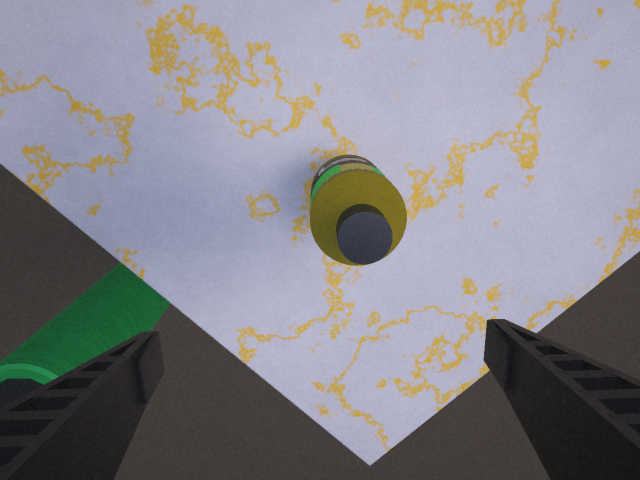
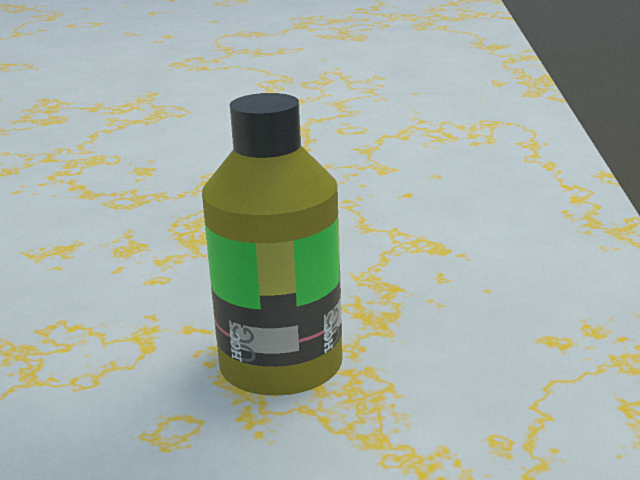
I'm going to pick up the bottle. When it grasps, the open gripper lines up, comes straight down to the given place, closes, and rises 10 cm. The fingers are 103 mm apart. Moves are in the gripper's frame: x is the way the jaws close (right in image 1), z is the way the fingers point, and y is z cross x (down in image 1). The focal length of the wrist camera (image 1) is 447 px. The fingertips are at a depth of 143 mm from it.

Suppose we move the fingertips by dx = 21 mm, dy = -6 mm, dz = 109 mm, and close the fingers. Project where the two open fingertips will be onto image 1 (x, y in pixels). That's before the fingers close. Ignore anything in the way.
(263, 235) and (450, 228)

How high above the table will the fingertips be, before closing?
104 mm

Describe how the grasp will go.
It's held firmly, and lifts cleanly.

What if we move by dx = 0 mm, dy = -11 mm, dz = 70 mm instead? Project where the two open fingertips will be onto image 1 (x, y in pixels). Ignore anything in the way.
(208, 249) and (431, 241)

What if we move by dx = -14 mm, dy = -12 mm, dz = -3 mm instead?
(109, 324) and (446, 311)

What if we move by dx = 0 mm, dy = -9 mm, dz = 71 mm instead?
(209, 253) and (431, 245)

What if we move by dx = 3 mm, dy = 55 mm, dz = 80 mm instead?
(231, 361) and (426, 354)

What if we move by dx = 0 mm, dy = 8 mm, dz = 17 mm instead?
(180, 345) and (466, 335)

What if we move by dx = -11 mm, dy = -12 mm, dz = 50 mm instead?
(171, 263) and (417, 255)

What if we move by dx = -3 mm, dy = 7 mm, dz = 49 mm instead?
(193, 305) and (434, 297)
